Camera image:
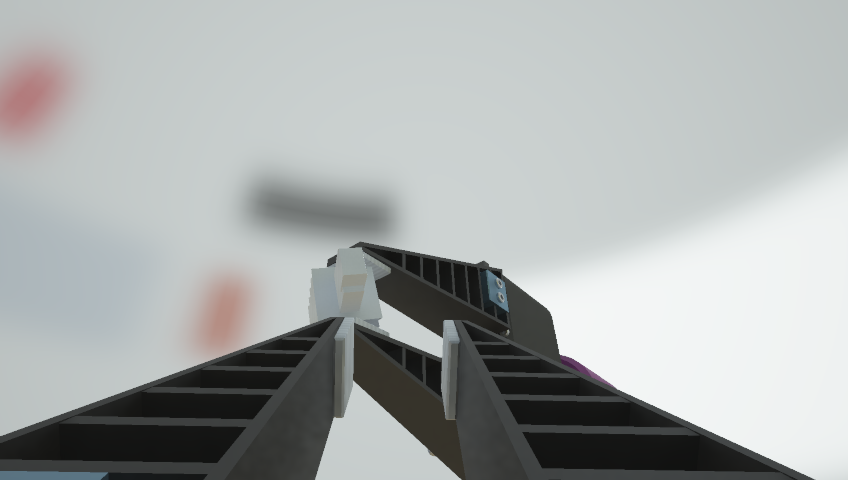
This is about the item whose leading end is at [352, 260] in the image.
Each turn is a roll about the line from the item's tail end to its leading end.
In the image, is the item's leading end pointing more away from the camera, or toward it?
toward

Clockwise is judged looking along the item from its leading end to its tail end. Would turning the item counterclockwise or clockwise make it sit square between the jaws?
clockwise
